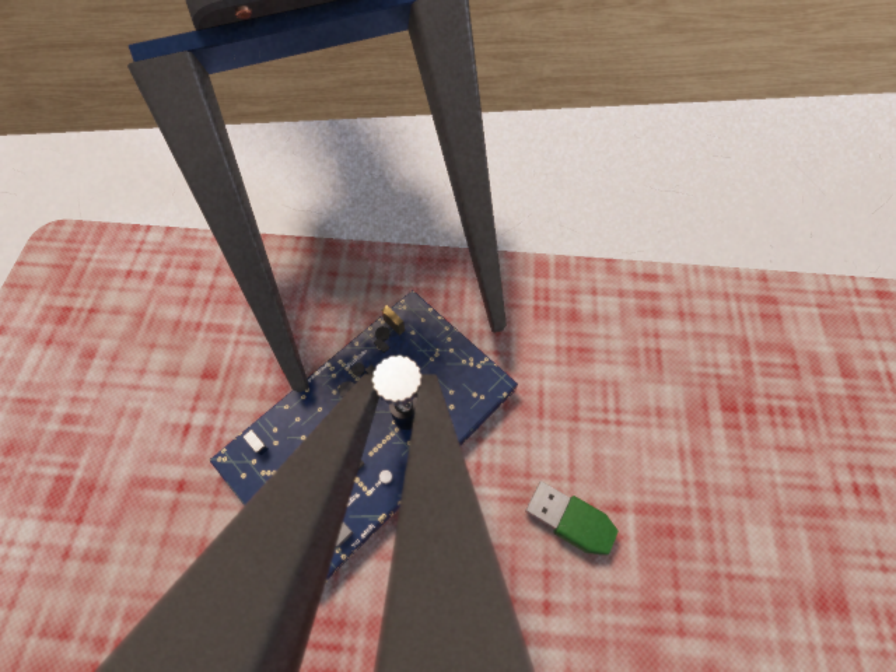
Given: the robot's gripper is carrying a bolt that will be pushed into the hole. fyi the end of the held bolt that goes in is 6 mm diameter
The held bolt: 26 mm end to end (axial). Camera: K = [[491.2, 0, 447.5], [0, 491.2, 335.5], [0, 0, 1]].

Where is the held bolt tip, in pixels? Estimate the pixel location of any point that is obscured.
(404, 403)
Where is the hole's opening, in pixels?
(403, 404)
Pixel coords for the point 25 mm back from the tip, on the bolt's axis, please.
(397, 378)
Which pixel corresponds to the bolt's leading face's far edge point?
(402, 396)
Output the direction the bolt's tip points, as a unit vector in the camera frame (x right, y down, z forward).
[0.00, 0.43, 0.90]
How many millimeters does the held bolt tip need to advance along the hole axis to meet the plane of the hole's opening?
0.2 mm
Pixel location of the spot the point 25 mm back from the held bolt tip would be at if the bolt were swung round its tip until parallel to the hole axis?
(397, 378)
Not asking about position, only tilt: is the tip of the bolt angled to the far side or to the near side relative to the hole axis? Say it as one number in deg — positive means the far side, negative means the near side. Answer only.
0
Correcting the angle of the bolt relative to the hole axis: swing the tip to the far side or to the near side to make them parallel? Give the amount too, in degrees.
0°
